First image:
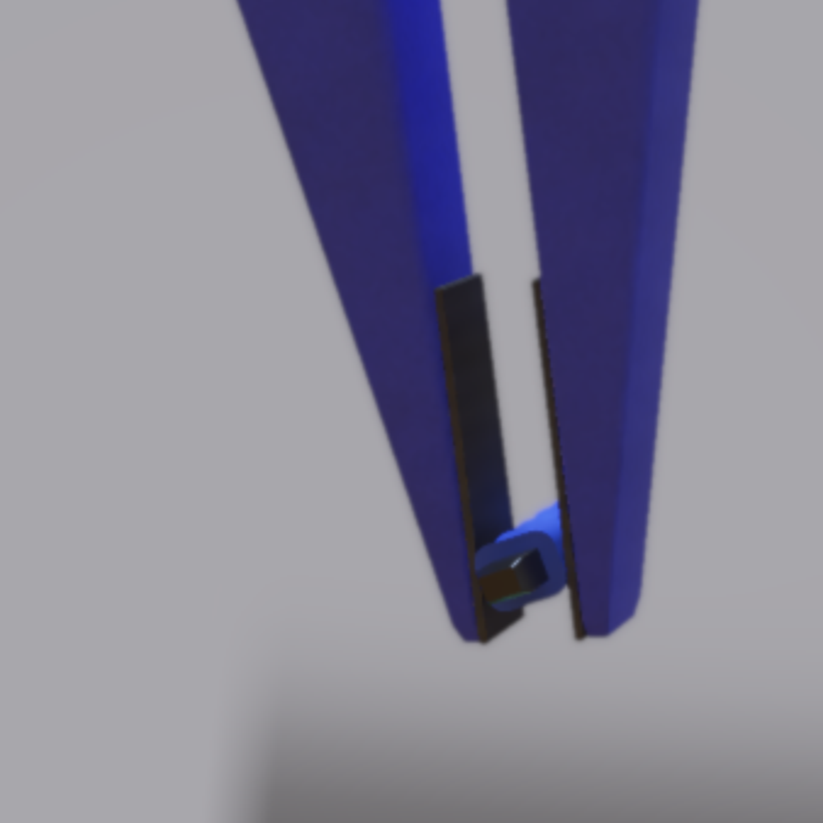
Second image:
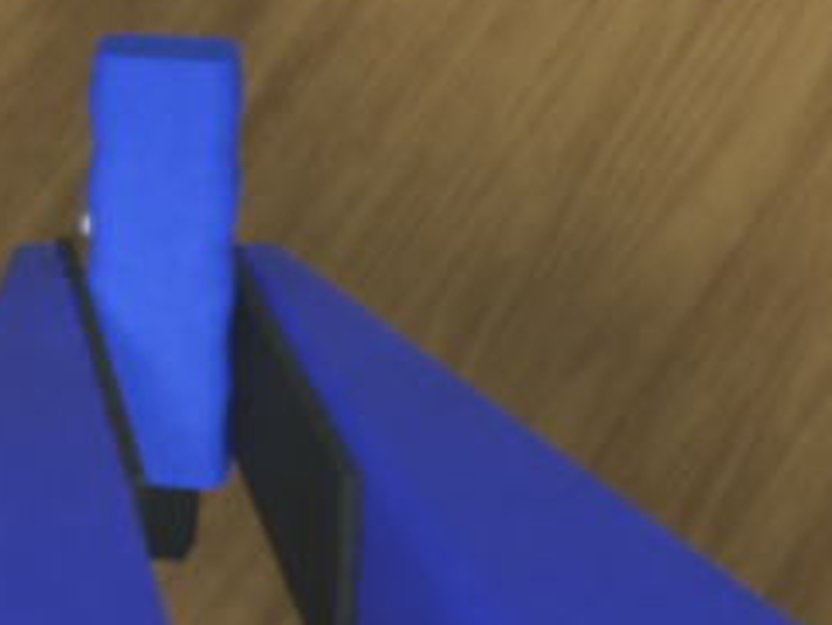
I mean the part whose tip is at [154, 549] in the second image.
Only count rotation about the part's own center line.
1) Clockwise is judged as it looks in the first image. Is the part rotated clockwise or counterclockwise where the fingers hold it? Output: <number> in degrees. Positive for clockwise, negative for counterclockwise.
-14.0

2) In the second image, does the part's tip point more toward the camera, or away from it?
Away
